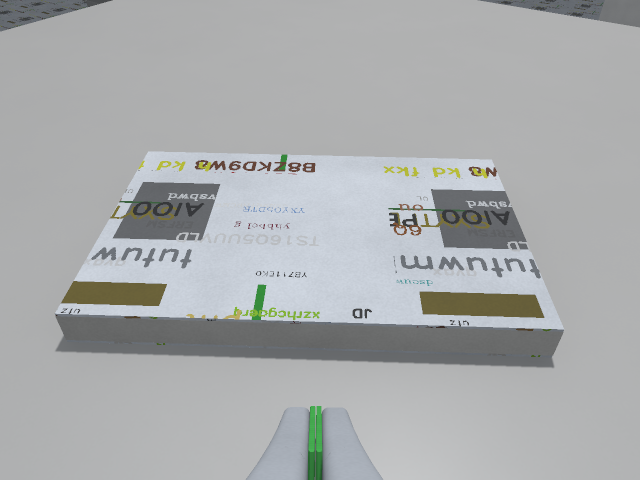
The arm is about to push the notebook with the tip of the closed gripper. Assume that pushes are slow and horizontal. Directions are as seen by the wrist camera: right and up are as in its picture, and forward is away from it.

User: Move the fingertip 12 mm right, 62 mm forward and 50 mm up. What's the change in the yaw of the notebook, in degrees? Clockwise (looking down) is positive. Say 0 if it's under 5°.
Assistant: -16

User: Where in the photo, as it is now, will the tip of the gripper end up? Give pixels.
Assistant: (350, 225)

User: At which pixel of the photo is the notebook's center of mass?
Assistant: (313, 235)

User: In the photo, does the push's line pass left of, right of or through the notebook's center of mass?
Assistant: Right of it
